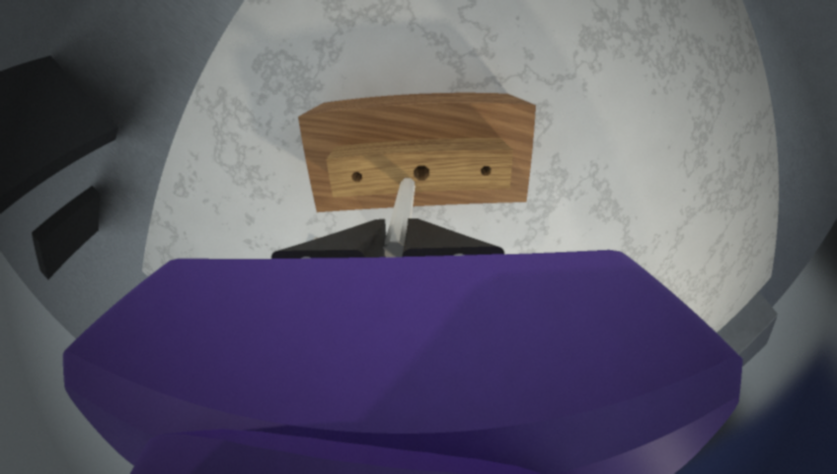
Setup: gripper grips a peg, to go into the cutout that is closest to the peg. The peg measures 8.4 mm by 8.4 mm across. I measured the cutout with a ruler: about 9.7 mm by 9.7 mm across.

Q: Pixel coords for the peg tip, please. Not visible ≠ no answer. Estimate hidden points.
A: (407,184)

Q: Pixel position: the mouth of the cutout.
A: (421,172)

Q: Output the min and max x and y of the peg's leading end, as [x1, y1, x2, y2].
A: [401, 178, 414, 190]

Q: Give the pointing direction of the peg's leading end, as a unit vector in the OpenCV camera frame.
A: [0.03, -0.46, 0.89]

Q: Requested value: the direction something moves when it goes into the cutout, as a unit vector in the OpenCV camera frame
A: [-0.02, -0.54, 0.84]

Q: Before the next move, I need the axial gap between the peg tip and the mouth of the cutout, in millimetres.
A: 2.5

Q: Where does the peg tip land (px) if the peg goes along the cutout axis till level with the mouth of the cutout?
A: (407,182)

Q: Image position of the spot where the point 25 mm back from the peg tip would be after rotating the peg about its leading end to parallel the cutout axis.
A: (407,202)

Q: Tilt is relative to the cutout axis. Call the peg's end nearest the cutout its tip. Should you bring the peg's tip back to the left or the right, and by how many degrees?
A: The left, 3°

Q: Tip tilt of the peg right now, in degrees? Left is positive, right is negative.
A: -3°

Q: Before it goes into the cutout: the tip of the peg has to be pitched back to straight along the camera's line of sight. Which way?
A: Toward the lens

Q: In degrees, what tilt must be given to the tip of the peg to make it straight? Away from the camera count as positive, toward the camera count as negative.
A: -6°

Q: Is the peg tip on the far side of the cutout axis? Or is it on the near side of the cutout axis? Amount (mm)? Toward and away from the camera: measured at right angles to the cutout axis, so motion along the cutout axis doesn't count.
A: 6.4 mm to the far side

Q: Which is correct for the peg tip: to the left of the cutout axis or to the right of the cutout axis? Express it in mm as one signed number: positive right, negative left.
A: -8.5

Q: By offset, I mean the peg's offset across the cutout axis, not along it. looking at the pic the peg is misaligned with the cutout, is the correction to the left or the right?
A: to the right

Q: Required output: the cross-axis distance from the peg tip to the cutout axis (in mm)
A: 10.6
